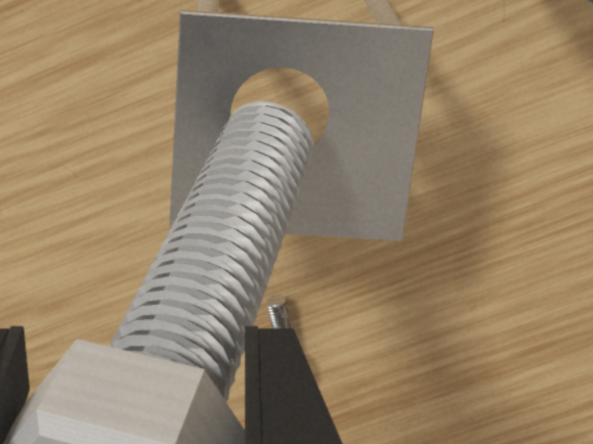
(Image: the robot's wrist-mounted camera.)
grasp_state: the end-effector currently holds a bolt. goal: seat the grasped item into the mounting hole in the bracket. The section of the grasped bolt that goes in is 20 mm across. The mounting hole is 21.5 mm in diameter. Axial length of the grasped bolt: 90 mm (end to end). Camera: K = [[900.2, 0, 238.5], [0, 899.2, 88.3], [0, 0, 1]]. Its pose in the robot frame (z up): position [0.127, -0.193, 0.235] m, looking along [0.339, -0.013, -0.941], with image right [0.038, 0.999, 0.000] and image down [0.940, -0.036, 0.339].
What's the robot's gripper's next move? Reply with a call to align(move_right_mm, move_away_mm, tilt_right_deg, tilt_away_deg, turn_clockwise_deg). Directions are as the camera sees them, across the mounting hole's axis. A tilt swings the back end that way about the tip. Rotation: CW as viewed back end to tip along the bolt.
align(2.8, -2.8, 16, -10, 0)
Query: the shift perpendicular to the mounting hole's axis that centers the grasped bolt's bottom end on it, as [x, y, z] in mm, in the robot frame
[-3.0, 2.6, 0.0]
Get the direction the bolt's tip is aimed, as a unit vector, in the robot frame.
[-0.18, 0.27, -0.95]
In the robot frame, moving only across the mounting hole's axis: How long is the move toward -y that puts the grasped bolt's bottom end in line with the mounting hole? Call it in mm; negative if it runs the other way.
-3
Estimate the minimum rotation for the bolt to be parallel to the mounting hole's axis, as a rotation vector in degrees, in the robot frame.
[-16, -10, 0]
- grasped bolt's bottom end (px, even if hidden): (269, 139)
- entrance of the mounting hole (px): (280, 114)
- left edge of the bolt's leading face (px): (228, 136)
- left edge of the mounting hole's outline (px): (231, 119)
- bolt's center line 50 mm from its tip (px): (198, 302)
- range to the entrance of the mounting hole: 19.6 cm
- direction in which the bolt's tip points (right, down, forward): [0.26, -0.50, 0.83]
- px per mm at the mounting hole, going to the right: 4.6
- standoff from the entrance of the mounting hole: 6 mm
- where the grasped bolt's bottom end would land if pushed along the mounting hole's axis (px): (268, 127)
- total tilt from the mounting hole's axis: 19 degrees
